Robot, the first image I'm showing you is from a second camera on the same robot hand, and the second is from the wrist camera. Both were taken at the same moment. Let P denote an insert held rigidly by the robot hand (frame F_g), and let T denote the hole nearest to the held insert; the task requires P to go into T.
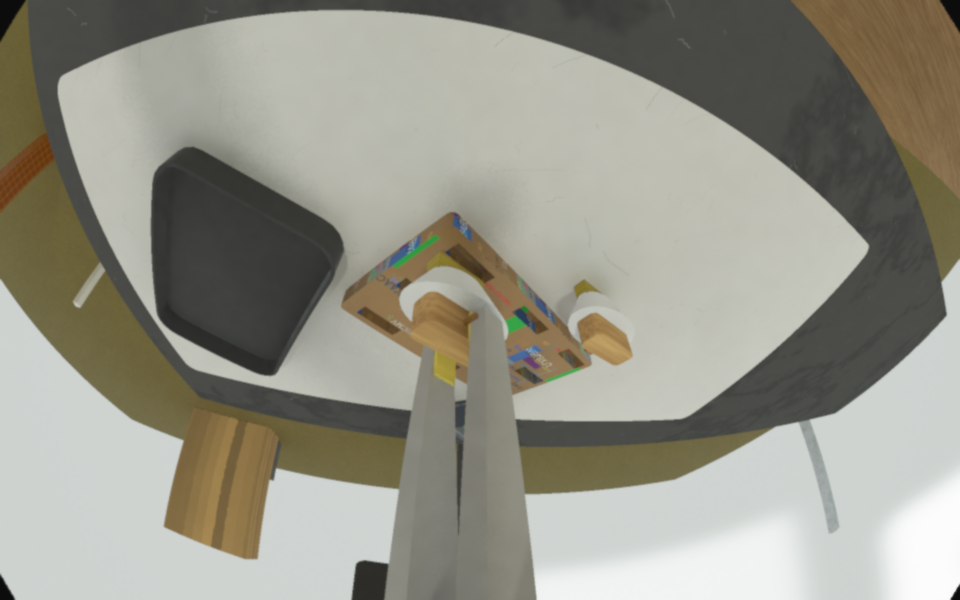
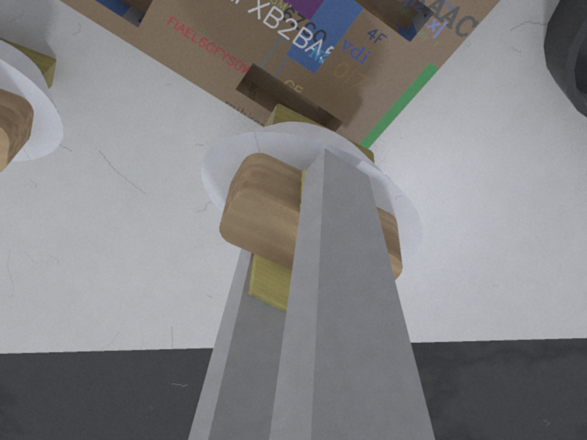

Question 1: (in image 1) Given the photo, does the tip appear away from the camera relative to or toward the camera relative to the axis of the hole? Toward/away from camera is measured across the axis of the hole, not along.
toward
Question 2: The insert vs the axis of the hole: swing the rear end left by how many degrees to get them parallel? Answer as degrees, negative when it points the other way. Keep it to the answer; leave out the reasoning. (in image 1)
2
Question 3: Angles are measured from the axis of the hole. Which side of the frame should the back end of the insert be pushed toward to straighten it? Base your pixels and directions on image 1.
Left
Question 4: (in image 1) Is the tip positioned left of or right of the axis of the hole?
left
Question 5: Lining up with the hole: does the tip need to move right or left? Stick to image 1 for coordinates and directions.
right
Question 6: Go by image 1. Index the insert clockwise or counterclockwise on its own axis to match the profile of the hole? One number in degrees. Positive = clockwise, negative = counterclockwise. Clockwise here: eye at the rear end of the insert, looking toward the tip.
6
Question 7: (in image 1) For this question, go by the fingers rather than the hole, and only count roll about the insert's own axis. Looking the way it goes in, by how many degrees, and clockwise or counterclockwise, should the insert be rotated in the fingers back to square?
It should be rotated 6° clockwise back to square.
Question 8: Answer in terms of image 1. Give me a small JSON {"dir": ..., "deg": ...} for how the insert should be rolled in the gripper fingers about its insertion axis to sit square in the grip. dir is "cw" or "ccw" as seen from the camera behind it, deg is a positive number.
{"dir": "cw", "deg": 6}
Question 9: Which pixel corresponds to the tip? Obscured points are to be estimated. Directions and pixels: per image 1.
(456, 271)
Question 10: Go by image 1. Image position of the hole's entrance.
(470, 265)
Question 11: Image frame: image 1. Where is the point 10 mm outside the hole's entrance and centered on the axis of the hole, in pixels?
(470, 277)
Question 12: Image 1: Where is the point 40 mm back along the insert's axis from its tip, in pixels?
(456, 333)
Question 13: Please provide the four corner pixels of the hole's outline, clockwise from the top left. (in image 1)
(444, 252), (458, 243), (495, 277), (481, 285)
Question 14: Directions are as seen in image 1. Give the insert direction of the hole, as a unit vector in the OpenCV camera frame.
[-0.02, -0.76, 0.65]
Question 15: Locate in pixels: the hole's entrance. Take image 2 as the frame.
(290, 106)
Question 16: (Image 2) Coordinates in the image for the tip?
(318, 138)
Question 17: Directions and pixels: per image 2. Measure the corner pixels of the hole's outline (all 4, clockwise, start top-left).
(253, 62), (343, 122), (324, 145), (235, 89)
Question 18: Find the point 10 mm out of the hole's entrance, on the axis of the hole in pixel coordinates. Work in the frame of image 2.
(288, 121)
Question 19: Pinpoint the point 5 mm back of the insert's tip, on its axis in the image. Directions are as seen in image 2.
(318, 148)
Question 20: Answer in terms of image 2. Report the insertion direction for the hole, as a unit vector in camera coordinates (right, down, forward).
[0.04, -0.60, 0.80]
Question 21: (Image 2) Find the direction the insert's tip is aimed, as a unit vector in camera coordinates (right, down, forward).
[0.06, -0.62, 0.78]
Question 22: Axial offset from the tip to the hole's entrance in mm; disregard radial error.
11.9 mm
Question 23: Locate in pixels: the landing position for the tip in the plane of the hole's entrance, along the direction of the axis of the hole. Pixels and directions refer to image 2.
(318, 119)
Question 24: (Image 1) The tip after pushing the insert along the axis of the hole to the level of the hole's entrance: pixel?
(457, 256)
